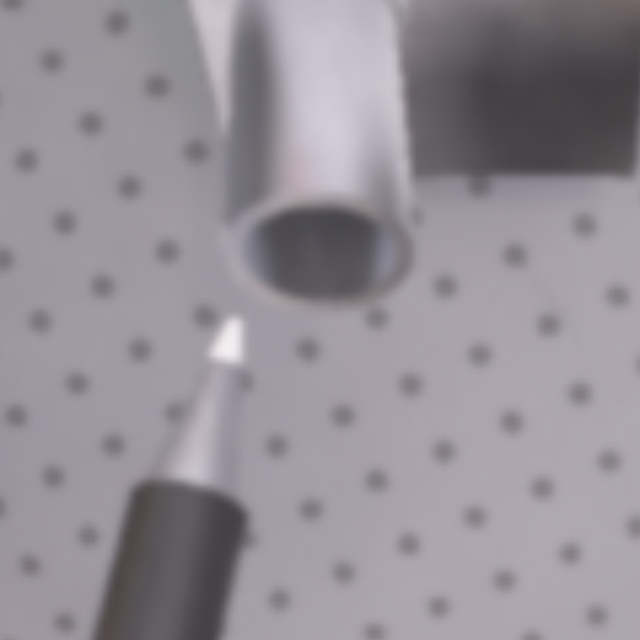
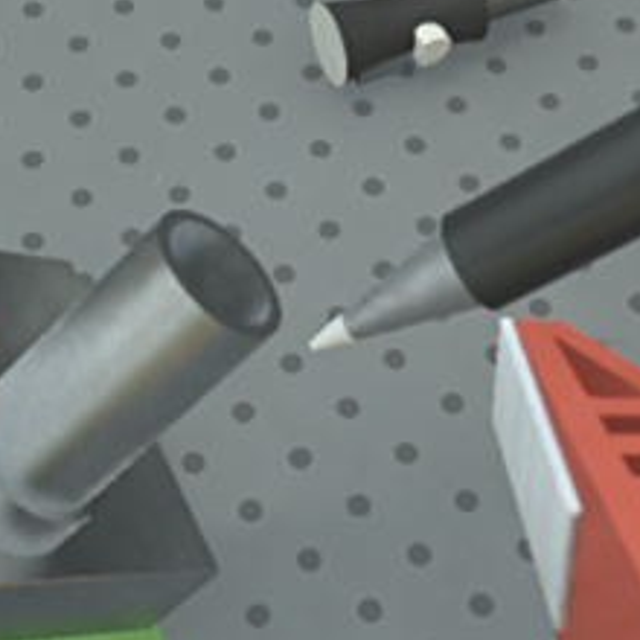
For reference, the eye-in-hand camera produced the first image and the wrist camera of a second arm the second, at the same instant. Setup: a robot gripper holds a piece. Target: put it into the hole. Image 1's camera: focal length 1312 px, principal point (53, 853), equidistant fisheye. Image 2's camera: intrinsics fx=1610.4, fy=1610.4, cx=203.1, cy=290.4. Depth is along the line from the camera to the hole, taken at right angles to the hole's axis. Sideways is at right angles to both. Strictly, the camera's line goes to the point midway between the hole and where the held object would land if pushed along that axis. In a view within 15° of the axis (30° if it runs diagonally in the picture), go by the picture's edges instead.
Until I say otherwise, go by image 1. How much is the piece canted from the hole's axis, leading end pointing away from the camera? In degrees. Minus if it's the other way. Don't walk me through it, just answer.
-6.1

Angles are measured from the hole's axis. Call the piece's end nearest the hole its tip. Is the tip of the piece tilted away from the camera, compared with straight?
No

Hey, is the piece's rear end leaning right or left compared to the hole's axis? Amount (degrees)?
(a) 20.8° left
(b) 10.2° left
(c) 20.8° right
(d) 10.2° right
b

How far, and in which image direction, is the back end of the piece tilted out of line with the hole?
10.2° to the left

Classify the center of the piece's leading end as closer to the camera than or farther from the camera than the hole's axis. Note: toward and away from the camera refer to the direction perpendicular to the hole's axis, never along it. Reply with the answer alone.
Farther

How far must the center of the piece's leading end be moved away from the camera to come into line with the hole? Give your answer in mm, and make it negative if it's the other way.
-14
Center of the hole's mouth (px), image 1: (319, 254)
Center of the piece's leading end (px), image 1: (234, 322)
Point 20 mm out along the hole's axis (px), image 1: (321, 384)
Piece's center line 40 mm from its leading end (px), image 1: (166, 598)
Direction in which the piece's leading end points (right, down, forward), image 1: [0.25, -0.96, 0.11]
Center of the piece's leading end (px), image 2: (313, 346)
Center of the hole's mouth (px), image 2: (220, 272)
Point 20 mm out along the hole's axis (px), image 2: (315, 182)
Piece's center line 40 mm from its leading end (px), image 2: (551, 219)
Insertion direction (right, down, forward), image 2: [-0.64, 0.61, 0.48]
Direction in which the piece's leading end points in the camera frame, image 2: [-0.75, 0.44, 0.49]
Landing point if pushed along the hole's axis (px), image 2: (311, 347)
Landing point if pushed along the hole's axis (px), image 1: (235, 320)

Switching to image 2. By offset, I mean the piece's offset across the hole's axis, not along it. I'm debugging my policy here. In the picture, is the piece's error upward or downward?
Downward
